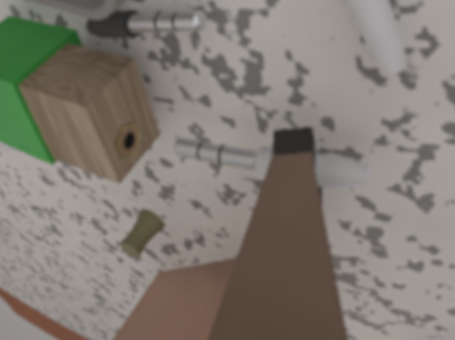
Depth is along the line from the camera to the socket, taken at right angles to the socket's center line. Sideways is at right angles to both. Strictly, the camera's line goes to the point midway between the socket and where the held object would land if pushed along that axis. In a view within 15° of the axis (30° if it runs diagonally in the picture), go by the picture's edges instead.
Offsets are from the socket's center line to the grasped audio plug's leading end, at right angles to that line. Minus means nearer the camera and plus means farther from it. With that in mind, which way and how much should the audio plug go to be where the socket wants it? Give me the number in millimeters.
+4.4 mm

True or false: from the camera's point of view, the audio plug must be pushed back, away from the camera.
True

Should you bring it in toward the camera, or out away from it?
Out away from it

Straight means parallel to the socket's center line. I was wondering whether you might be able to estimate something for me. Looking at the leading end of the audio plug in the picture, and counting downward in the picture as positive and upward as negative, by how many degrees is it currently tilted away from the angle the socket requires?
+4°

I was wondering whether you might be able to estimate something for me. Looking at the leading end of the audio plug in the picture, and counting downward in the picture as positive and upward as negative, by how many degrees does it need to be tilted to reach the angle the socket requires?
-4°

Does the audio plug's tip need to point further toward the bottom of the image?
No

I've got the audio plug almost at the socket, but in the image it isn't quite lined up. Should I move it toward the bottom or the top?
bottom

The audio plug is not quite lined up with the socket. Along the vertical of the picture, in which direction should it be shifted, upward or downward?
Downward
